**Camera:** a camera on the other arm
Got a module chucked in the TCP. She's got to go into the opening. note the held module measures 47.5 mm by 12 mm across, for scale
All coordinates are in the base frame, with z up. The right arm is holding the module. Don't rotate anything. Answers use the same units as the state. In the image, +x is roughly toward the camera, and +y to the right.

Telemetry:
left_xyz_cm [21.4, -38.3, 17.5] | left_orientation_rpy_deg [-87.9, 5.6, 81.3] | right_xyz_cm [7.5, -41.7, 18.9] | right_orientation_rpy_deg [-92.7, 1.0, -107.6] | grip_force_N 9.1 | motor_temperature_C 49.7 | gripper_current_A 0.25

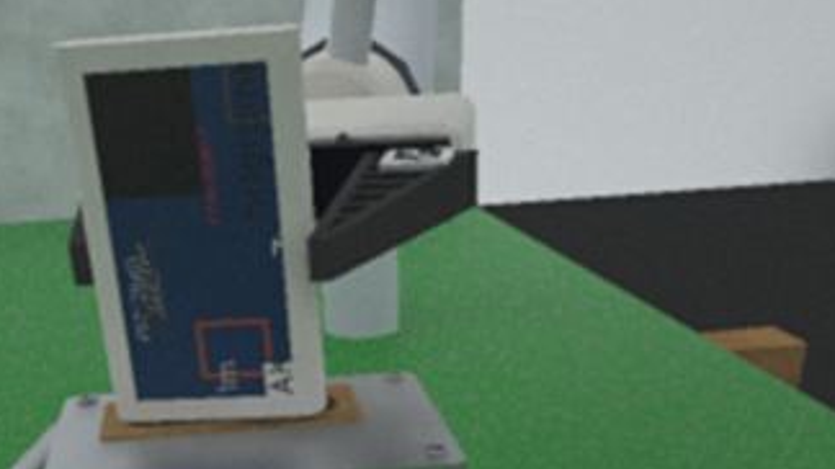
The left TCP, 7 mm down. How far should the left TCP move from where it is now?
[0.0, 0.0, -0.7]
